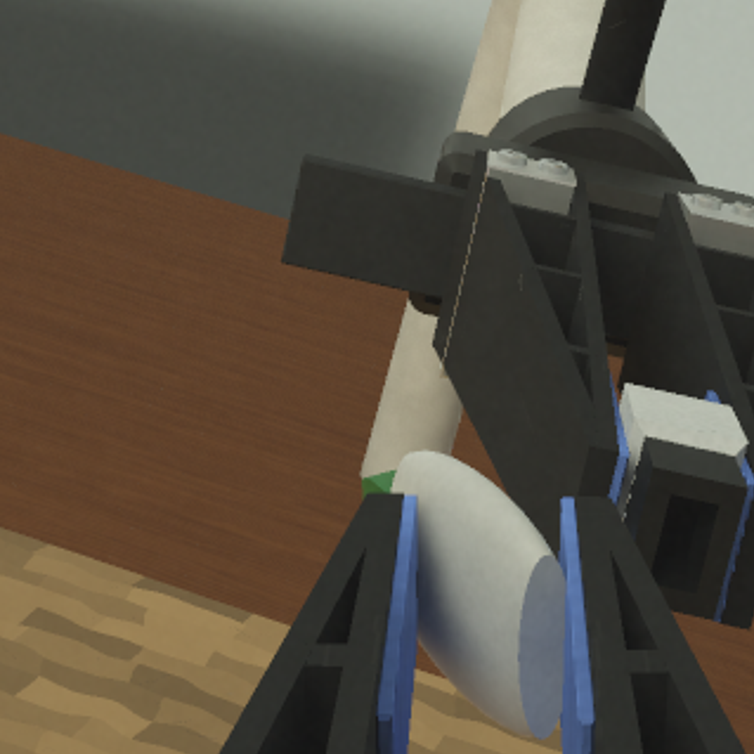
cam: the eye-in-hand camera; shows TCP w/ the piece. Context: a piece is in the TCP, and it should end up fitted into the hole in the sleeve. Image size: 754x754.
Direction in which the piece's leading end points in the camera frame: [-0.54, -0.15, 0.83]
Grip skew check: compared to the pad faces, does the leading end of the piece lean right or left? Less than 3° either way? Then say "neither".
Left
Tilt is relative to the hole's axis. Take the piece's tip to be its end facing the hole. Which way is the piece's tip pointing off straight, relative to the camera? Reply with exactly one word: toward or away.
toward
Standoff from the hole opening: 3 mm
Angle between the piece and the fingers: 33°
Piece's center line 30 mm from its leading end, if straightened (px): [342, 648]
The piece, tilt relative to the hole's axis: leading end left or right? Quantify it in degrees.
Left, 33°
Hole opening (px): [683, 544]
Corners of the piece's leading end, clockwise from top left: [361, 478], [386, 471], [387, 527], [363, 534]
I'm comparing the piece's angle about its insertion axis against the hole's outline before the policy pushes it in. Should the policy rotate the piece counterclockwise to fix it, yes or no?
No.
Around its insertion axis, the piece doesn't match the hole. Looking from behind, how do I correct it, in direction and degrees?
Clockwise by 14°
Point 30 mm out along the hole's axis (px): [727, 695]
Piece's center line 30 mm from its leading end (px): [530, 635]
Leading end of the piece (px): [375, 503]
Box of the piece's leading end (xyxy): [361, 471, 387, 534]
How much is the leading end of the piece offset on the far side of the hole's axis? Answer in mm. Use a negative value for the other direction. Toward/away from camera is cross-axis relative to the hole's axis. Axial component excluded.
-7
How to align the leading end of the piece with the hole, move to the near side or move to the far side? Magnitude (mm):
Far side, 7 mm
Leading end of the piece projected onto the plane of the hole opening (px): [377, 492]
